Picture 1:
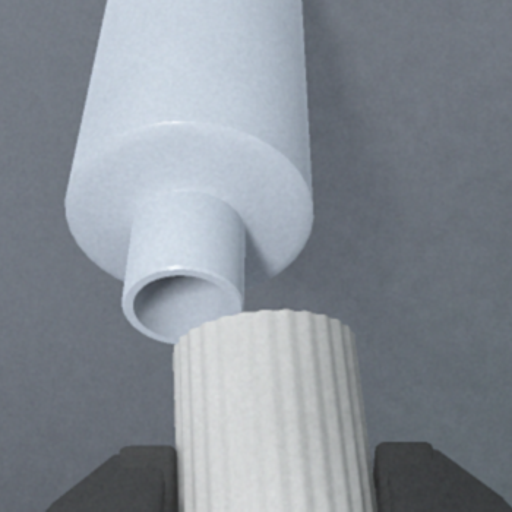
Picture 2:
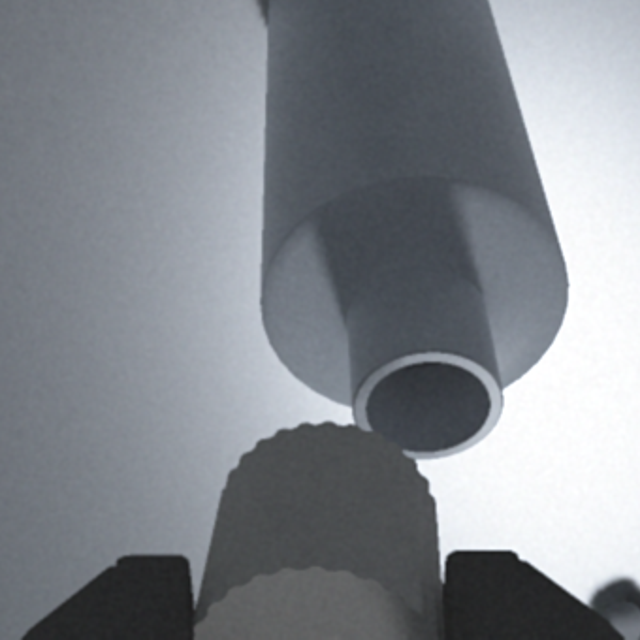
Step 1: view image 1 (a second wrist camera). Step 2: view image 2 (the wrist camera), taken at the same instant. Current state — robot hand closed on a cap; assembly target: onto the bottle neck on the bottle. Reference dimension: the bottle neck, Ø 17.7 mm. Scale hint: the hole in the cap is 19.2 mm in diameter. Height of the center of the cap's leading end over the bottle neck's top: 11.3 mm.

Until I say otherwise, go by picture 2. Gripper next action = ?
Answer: Swing the cap's rear end 3° right and 16° farther from the camera, pivoting on its leading end. Shift the cap 12.3 mm right and 4.4 mm closer to the camera. Then push it straight on.
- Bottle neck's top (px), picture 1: (182, 308)
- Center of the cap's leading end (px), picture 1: (264, 347)
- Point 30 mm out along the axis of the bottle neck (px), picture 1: (168, 498)
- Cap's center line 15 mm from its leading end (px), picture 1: (273, 460)
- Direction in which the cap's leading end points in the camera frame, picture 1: [-0.07, -0.84, 0.54]
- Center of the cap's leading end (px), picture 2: (327, 517)
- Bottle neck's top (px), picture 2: (428, 408)
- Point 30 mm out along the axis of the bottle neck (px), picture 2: (456, 628)
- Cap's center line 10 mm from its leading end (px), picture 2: (323, 572)
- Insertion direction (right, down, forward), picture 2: [-0.01, -0.56, 0.83]
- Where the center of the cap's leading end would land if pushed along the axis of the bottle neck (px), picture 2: (325, 443)
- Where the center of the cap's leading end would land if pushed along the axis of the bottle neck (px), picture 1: (264, 283)
